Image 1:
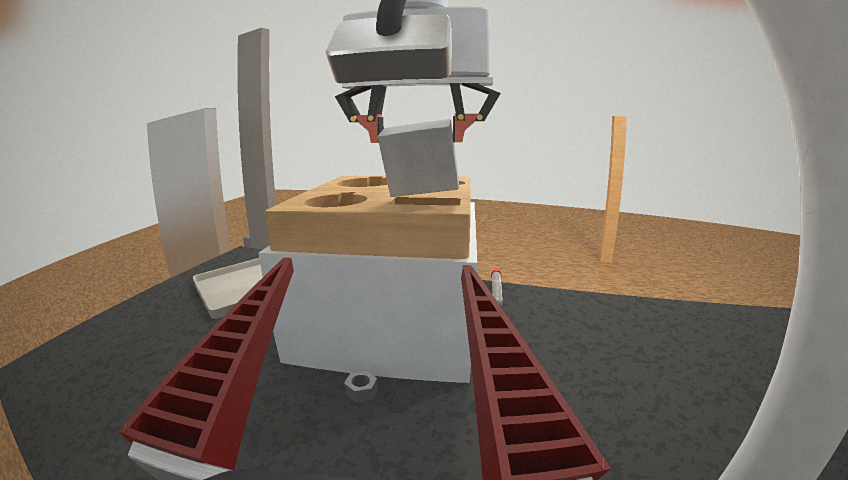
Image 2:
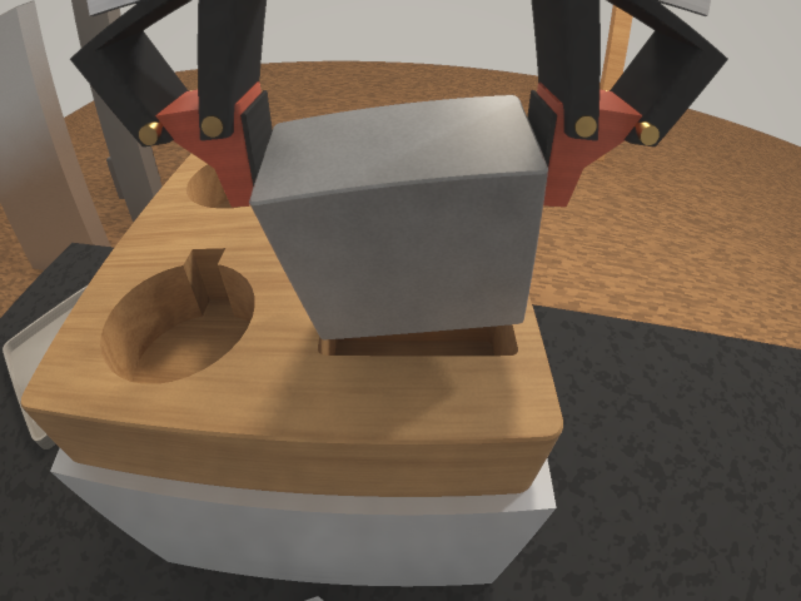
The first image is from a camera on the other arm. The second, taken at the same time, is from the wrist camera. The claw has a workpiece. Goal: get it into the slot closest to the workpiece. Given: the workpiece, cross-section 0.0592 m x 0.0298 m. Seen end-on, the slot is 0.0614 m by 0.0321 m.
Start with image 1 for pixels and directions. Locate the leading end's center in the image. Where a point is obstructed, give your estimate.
(425,187)

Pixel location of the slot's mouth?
(425,201)

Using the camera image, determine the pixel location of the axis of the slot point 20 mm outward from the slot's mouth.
(425,178)

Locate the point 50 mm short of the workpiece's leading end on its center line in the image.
(415,132)

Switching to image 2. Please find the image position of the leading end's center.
(418,290)

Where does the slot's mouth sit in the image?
(417,318)

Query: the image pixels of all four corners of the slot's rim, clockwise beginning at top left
(328,285), (503,286), (519,355), (316,355)

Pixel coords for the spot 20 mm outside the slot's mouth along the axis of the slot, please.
(419,269)

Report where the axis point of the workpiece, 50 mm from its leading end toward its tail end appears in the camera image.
(396,156)

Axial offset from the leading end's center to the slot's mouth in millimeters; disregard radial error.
12.9 mm

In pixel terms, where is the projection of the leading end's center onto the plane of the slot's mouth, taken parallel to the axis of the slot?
(417,320)

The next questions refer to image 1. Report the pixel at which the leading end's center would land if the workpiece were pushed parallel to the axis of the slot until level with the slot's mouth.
(425,201)

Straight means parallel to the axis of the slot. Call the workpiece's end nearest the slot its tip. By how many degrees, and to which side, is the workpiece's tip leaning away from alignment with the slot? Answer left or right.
8.9 degrees, right

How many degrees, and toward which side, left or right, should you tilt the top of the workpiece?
8.9 degrees, right

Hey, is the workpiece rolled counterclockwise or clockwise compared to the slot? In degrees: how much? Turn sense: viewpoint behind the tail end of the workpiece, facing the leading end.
Counterclockwise, 0.4°

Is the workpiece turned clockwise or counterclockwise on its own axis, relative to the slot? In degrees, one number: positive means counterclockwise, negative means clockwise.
0.4

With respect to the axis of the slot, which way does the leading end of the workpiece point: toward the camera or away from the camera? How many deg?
Away, 11.9°
